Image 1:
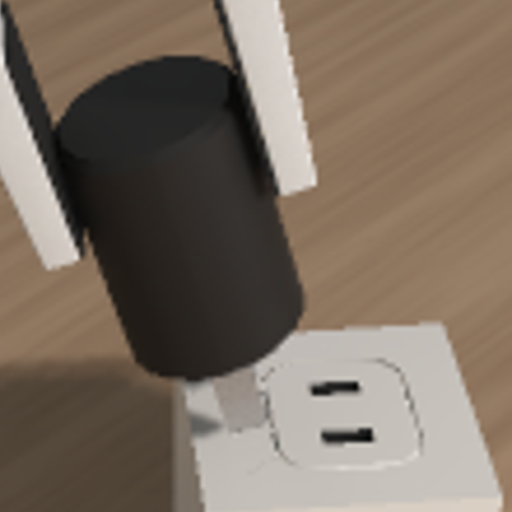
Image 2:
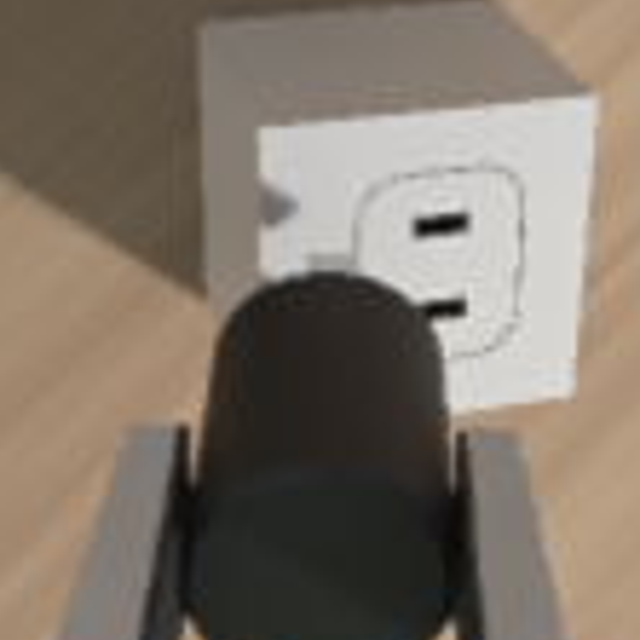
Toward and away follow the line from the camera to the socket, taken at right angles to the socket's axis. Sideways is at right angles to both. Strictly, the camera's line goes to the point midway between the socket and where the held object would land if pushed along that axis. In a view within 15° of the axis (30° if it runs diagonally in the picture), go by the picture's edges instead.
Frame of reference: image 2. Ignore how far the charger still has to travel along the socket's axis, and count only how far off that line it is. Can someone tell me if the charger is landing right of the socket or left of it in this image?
It's landing left of it.
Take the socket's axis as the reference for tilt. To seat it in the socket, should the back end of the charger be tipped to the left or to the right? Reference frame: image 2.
right
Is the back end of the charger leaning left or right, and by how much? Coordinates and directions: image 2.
Left, 14°
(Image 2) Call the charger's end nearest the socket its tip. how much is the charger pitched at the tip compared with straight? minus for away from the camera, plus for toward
-8°
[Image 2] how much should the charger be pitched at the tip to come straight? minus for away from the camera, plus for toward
+8°
